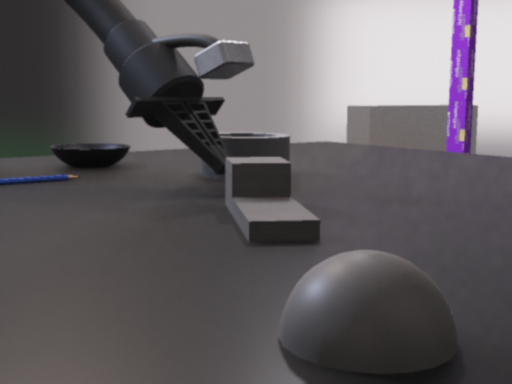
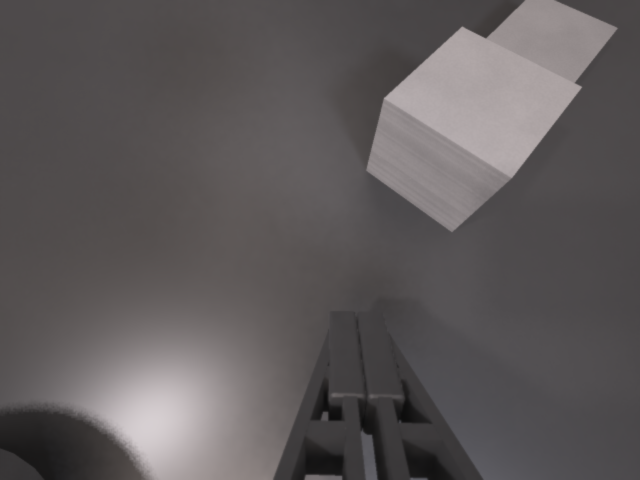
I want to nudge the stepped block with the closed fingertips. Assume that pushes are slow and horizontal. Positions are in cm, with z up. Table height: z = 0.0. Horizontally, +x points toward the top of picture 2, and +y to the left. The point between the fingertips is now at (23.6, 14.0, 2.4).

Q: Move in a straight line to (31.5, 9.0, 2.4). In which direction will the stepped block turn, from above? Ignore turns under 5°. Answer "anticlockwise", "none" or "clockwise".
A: none
